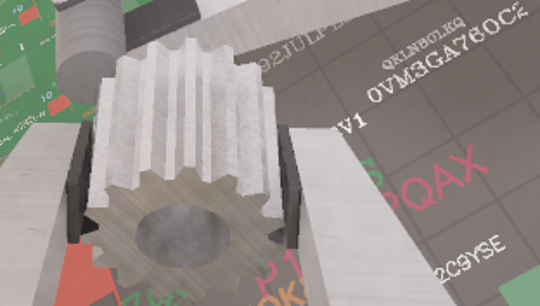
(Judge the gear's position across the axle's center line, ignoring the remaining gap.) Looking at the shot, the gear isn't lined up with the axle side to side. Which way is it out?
Right
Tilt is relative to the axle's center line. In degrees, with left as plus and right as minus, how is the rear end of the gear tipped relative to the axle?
+6°
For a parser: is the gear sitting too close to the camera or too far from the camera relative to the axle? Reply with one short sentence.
It is too far from the camera.
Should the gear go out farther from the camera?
No
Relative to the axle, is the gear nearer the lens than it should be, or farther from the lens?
Farther
